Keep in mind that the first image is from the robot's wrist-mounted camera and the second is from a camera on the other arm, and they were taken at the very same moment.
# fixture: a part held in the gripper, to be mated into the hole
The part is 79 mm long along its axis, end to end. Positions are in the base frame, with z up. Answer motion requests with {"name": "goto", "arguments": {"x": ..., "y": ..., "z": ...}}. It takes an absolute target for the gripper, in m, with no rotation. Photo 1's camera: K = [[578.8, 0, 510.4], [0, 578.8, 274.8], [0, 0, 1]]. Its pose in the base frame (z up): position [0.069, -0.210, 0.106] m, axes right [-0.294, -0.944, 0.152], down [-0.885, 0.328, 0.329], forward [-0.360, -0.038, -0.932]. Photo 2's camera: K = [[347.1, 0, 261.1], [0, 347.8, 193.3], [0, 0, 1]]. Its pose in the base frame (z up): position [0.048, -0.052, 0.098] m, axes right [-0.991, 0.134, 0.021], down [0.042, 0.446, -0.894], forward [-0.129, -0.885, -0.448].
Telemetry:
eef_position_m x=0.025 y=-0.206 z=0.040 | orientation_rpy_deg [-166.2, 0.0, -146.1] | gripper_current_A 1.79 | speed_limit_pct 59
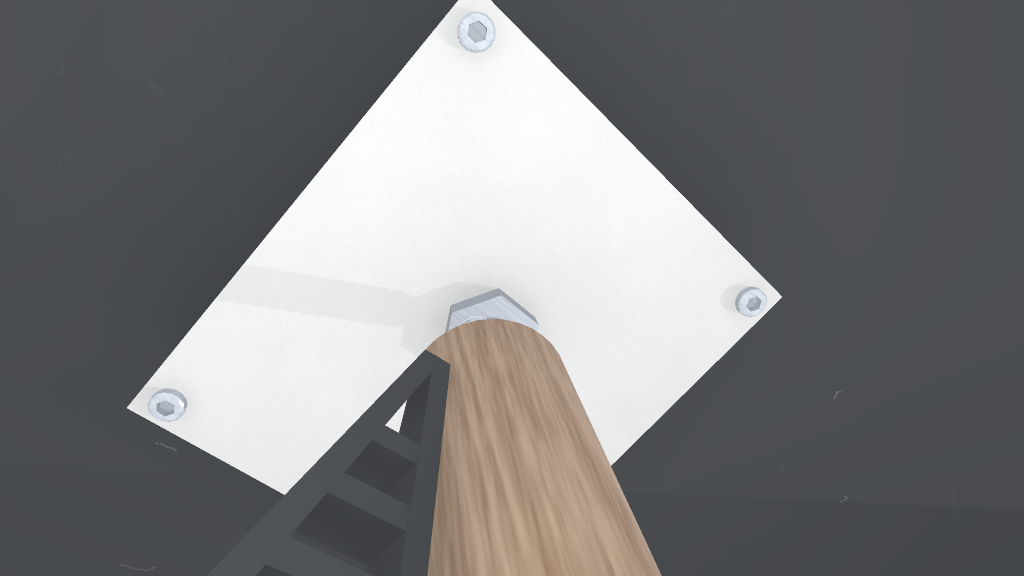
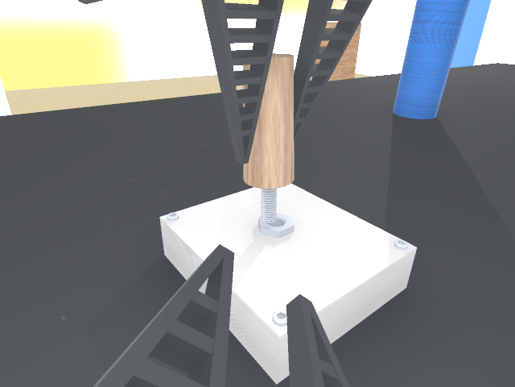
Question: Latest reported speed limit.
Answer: 59%
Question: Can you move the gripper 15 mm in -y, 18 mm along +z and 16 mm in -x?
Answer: {"name": "goto", "arguments": {"x": 0.009, "y": -0.221, "z": 0.058}}
